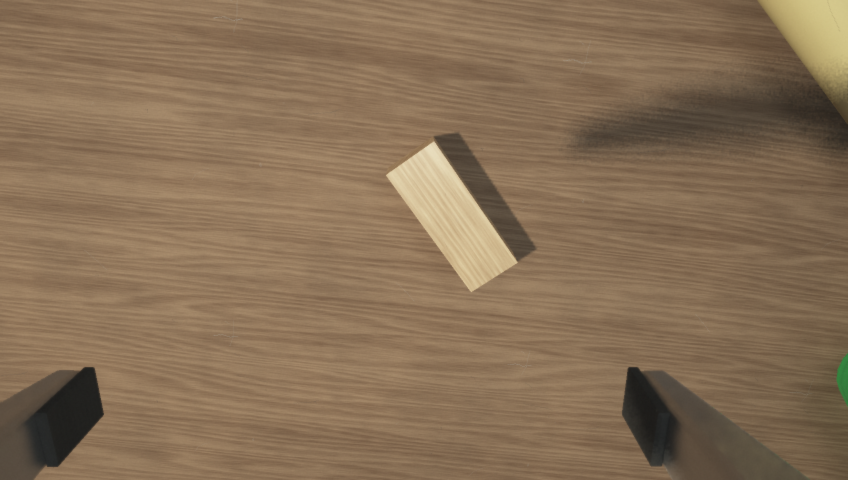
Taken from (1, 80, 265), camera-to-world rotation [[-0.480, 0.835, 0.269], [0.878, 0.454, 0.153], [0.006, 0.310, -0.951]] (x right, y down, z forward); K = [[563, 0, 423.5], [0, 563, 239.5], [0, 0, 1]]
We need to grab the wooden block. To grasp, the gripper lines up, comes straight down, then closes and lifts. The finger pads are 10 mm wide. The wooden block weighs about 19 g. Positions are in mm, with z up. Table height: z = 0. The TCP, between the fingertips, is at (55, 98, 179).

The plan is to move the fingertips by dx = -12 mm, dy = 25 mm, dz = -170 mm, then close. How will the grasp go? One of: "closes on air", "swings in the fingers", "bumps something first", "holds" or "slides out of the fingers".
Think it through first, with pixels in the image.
Open fingertips: (358, 185) and (557, 185)
Their height above the table: 9 mm
Way in: clear.
The fingers overlap it by 8 mm from their tips.
Width at the pads: 32 mm
Once gripped, the pads press on it about 15° from head-on.
Weight: about 19 g
Center of mass: (452, 215), 17 mm horizontally from the middle of where it's gripped
The pads can hold that.
Answer: holds
